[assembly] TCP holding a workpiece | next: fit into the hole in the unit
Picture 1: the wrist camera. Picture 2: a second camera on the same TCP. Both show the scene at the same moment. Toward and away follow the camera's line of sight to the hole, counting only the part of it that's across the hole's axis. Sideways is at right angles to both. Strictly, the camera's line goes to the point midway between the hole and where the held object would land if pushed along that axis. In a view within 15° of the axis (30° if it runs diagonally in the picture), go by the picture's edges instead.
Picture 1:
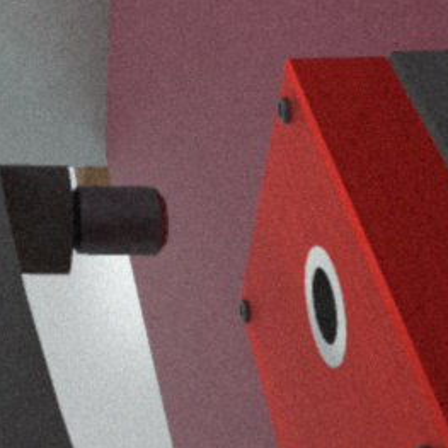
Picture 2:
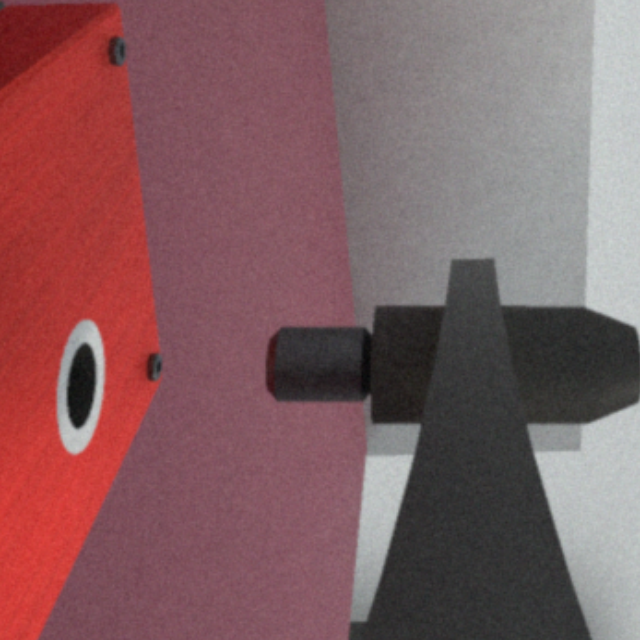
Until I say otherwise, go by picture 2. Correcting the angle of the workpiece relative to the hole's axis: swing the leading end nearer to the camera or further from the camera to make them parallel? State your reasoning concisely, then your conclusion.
If it were straight, the workpiece would be seen about 79° from end-on
It's seen about 81° from end-on
Its tail end leans 81 - 79 = 2° further from the camera, so its leading end points nearer to the camera
=> Further
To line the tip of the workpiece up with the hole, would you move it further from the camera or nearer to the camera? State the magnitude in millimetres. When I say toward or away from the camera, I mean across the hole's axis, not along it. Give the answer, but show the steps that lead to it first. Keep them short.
Picture 2: leading end at [269, 363], hole at [81, 385]
Picture 1: leading end at [163, 220], hole at [324, 305]
Let g be the gap along the axis, d the offset away from picture 2's camera, and s the offset downward in picture 2
s ≈ -2.1 mm
In picture 2 it looks 23.5 mm out along the axis: 0.94 g + 0.34 d = 23.5
In picture 1 it looks -11.9 mm across the axis (down is positive): -1.0 d - 0.05 s = -11.9
Solving: g = 20.7 mm, d = 12.0 mm
=> Nearer, 12.0 mm
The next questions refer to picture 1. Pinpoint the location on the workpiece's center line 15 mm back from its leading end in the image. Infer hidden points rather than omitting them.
[61, 219]
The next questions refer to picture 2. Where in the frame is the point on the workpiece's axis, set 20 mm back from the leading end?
[419, 364]
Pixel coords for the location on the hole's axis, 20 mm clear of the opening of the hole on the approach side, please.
[244, 381]
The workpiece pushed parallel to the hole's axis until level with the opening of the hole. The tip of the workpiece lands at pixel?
[115, 367]
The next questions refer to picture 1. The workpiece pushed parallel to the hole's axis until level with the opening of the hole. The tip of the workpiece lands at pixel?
[305, 217]
